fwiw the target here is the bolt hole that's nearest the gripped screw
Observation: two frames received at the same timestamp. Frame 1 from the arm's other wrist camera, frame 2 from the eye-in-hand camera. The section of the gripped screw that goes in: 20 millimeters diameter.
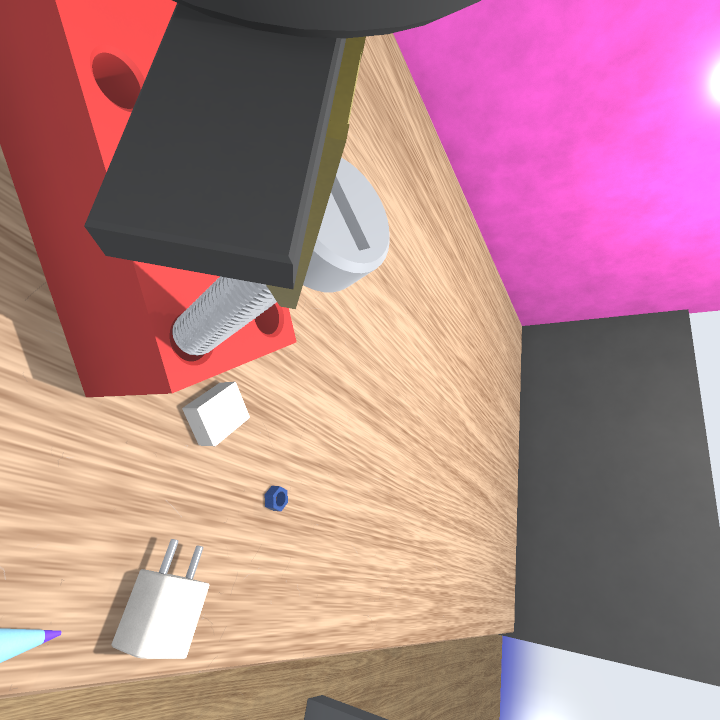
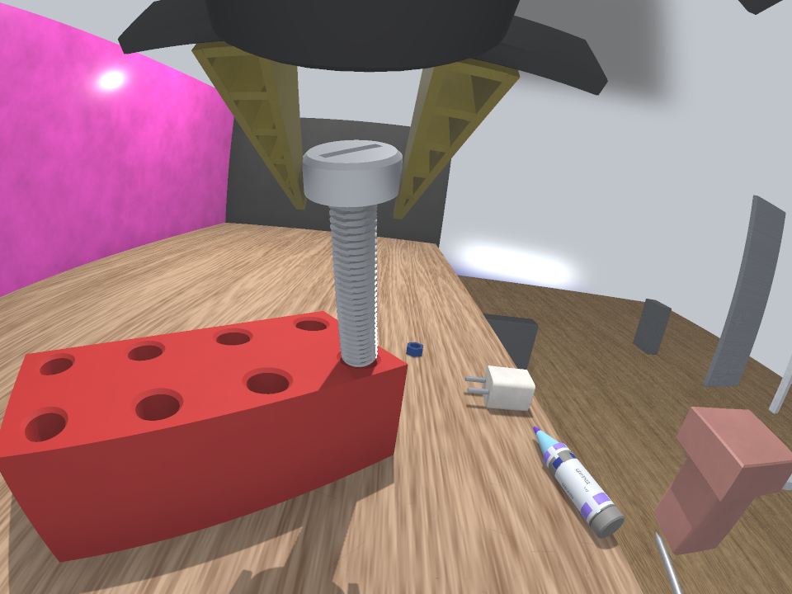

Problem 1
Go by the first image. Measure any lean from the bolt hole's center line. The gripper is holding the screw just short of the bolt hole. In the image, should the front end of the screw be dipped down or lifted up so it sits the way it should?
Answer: up
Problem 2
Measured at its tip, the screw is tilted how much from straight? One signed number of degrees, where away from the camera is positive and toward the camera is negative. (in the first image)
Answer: +14.9°
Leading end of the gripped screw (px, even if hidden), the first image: (194,335)
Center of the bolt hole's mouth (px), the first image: (193,338)
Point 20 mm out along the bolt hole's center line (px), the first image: (224,334)
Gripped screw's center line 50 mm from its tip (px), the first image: (246,290)
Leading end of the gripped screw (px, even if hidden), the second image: (359,354)
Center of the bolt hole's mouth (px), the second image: (359,357)
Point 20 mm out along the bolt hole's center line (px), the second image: (362,324)
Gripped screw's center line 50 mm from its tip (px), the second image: (355,278)
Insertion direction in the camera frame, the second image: [-0.12, 0.95, 0.29]
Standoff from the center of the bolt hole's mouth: 3.4 mm
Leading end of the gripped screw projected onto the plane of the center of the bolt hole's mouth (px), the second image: (358,360)
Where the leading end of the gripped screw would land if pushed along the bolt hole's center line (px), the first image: (188,335)
